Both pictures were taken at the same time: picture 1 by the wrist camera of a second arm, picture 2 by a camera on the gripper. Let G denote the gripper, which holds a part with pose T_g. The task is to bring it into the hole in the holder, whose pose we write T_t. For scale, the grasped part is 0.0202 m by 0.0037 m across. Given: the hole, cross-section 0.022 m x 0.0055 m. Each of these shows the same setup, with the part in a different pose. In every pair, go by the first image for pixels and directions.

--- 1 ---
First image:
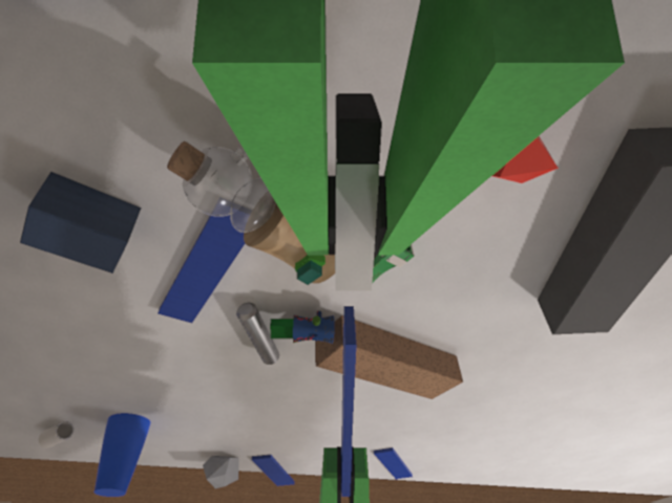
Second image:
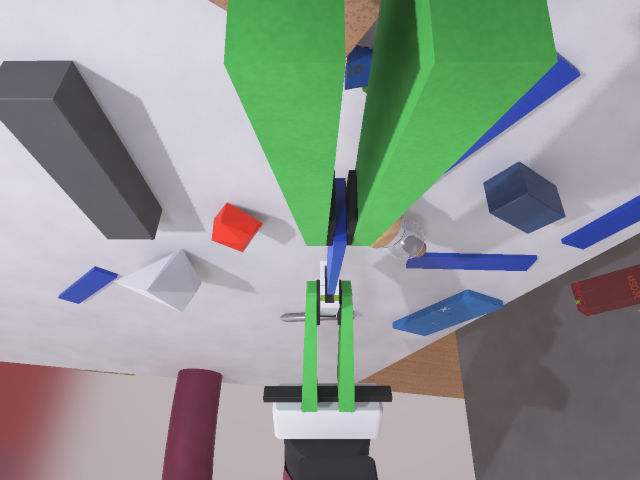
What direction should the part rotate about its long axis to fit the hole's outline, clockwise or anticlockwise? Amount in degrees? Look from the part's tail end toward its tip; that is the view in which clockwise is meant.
0°
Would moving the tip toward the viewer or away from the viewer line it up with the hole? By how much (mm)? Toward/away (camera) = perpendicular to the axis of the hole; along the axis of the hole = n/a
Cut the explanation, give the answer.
0.0 mm
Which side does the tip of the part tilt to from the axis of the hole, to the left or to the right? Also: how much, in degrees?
0°
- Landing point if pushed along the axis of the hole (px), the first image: (351, 265)

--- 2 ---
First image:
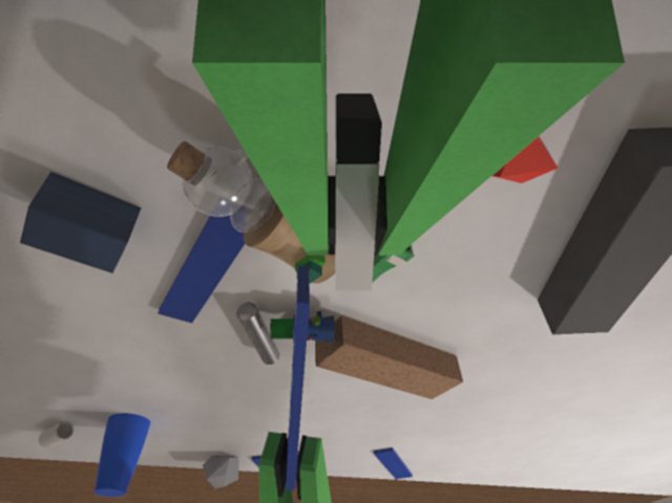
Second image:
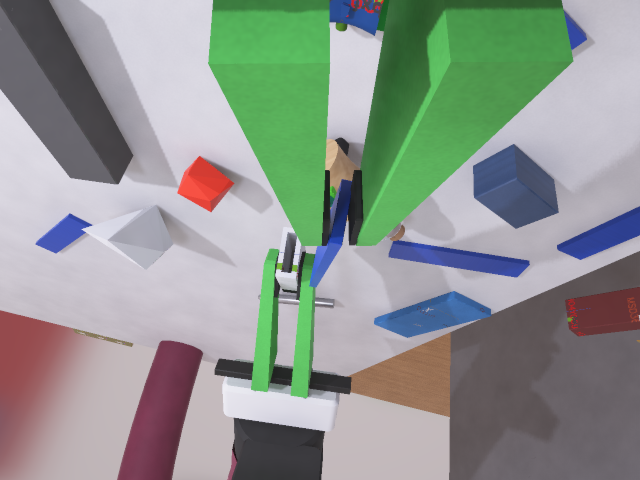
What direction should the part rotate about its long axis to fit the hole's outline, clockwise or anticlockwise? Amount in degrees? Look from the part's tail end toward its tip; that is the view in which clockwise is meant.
Anticlockwise, 3°
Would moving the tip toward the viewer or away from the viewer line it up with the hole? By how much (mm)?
Away, 6.8 mm
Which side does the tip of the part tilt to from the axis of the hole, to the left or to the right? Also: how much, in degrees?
Right, 5°
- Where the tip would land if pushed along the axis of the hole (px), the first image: (303, 277)

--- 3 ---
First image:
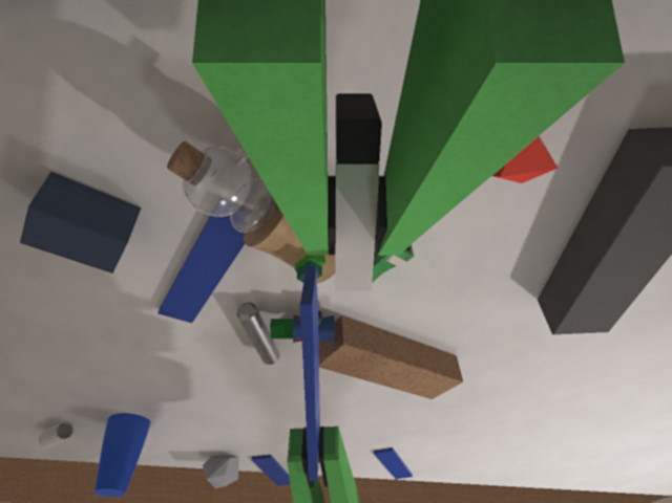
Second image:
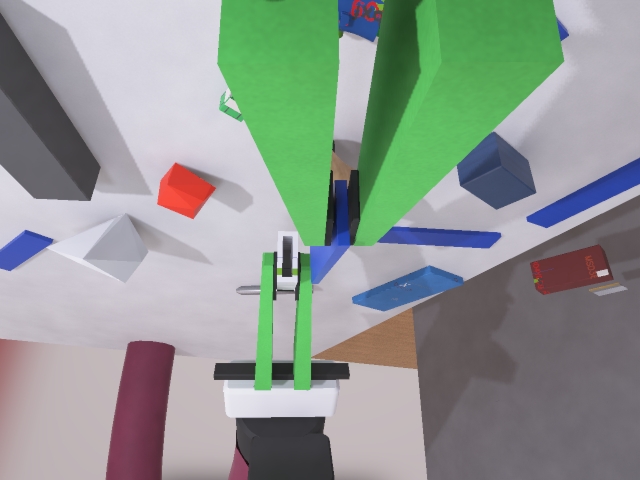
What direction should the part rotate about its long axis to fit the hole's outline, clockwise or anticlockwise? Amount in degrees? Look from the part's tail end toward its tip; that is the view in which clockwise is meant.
Clockwise, 2°
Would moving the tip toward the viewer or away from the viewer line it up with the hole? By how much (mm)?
Away, 4.7 mm
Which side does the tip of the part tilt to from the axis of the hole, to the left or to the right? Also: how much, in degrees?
0°
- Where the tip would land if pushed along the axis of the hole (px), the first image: (308, 273)

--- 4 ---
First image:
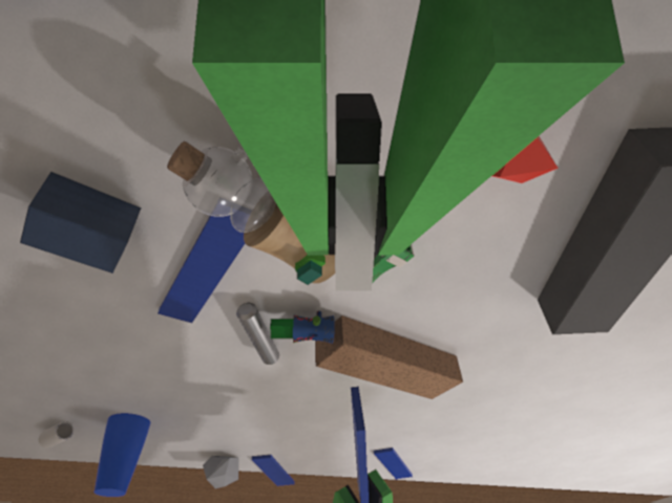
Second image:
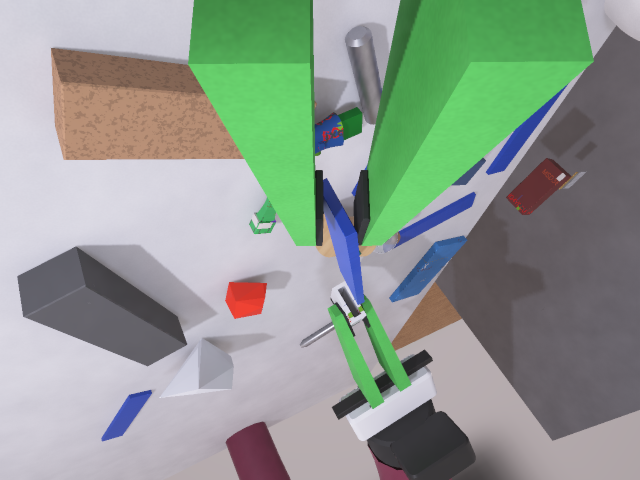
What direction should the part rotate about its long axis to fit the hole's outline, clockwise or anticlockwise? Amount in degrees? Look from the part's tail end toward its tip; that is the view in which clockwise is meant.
Anticlockwise, 5°
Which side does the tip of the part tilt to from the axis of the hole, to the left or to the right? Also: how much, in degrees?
Left, 4°
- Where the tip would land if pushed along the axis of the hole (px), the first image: (364, 265)
